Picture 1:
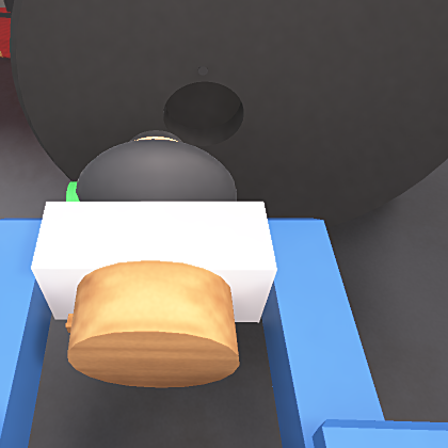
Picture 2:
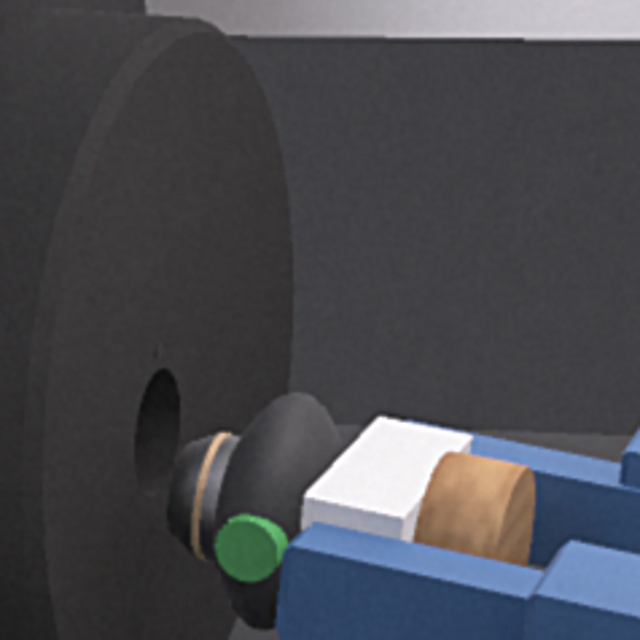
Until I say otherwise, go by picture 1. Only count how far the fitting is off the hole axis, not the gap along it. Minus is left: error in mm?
-10.1 mm
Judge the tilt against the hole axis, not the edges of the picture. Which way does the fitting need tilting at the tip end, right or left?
Right
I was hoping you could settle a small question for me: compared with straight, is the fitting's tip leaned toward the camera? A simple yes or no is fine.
Yes
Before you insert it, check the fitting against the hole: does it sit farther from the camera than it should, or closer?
Farther
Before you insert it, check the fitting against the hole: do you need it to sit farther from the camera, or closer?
Closer
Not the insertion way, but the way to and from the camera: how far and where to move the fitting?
4.3 mm closer to the camera
